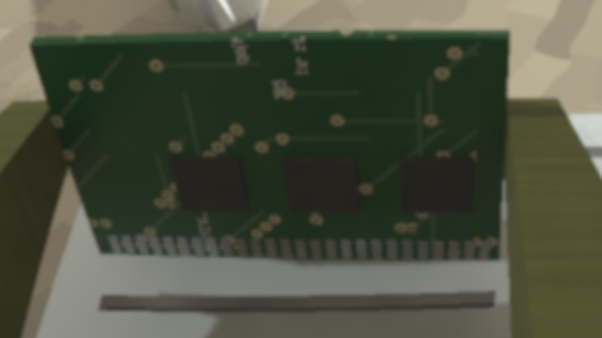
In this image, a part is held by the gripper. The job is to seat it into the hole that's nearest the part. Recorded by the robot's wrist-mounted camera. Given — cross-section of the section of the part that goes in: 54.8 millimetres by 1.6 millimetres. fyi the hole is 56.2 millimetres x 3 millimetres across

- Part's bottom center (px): [293, 255]
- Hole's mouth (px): [292, 303]
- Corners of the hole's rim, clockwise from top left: [101, 294], [495, 290], [497, 307], [97, 310]
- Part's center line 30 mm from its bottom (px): [263, 73]
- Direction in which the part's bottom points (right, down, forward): [0.00, 0.77, 0.64]
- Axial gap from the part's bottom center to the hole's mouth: 7.7 mm
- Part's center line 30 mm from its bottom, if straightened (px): [268, 69]
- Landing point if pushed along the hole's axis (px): [298, 293]
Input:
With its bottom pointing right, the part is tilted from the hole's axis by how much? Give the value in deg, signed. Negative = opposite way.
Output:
1
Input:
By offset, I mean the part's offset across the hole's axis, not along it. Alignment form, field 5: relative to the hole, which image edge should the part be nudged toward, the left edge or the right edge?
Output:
Left edge
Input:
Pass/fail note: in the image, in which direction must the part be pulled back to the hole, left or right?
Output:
Left
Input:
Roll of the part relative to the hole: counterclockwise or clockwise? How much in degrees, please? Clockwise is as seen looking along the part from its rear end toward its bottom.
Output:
Clockwise, 3°
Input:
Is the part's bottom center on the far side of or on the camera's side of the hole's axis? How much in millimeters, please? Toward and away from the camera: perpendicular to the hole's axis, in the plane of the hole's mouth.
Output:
Far side, 1.6 mm
